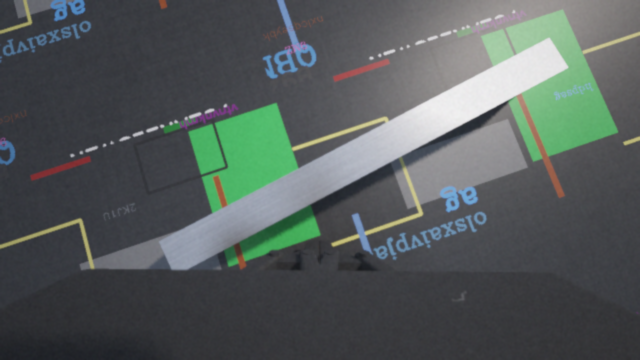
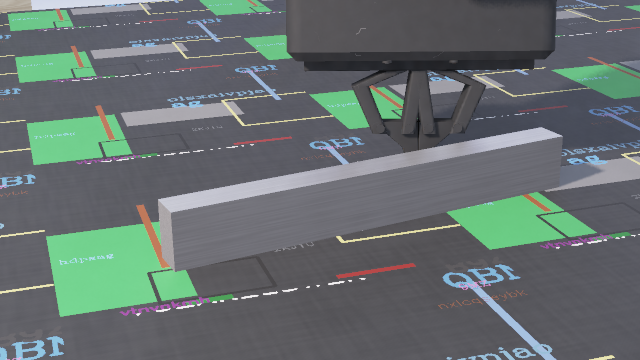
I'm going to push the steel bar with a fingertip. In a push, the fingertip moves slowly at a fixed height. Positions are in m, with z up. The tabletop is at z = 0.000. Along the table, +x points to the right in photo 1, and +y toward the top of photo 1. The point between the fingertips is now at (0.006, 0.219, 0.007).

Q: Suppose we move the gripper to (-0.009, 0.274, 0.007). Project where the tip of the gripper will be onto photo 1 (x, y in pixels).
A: (293, 155)

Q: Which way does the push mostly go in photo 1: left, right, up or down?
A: up

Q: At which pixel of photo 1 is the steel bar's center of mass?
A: (364, 157)

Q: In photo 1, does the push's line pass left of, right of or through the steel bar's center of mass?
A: Left of it

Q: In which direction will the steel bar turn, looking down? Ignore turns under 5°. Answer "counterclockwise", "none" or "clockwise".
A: clockwise
